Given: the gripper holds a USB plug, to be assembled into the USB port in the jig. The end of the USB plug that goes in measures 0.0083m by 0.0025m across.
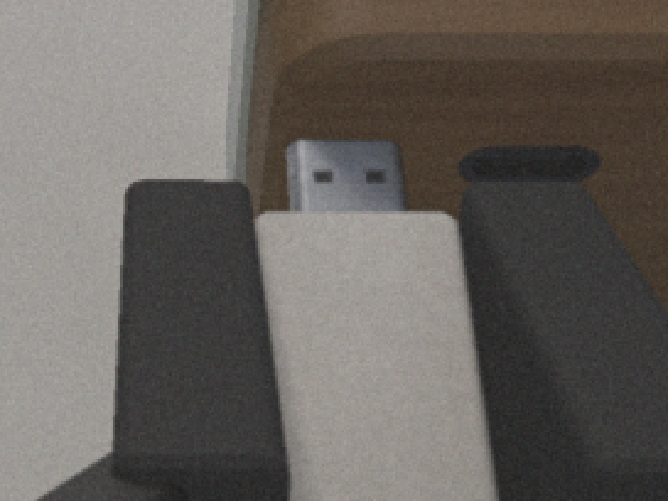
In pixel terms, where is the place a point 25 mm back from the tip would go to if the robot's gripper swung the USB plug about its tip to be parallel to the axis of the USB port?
(373, 475)

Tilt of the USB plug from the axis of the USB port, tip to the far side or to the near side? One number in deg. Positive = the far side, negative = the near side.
0

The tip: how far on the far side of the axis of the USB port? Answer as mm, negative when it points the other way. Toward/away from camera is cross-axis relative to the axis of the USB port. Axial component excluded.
-11

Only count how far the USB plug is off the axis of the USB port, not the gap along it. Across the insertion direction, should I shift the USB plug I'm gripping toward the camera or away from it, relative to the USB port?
I should shift it away from the camera.

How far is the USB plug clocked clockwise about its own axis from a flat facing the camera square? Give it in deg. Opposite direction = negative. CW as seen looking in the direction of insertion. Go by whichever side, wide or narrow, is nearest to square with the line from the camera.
+9

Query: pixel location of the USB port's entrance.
(528, 165)

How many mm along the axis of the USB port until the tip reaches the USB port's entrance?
3 mm

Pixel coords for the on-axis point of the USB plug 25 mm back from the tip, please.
(374, 476)

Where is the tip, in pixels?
(343, 148)

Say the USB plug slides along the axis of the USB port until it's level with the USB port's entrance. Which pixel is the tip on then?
(340, 110)
